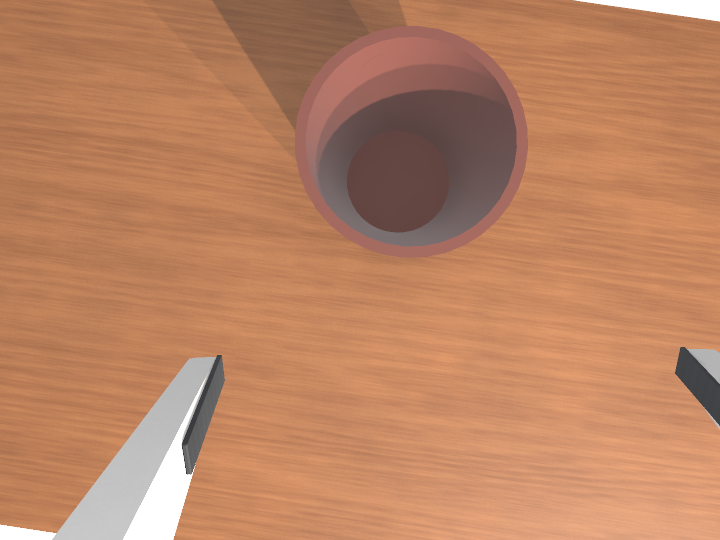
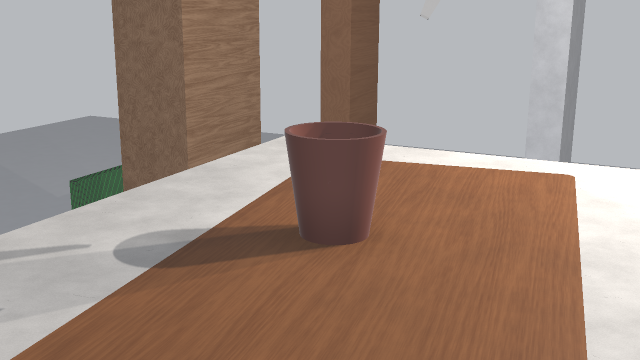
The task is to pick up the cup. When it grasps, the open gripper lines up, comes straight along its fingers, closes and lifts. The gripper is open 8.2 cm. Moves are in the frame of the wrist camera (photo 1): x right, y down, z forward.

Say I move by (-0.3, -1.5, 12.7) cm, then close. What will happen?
The fingers miss it, and close on air.

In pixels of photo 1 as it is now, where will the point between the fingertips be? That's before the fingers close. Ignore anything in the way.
(394, 274)

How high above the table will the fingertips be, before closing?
3.1 cm
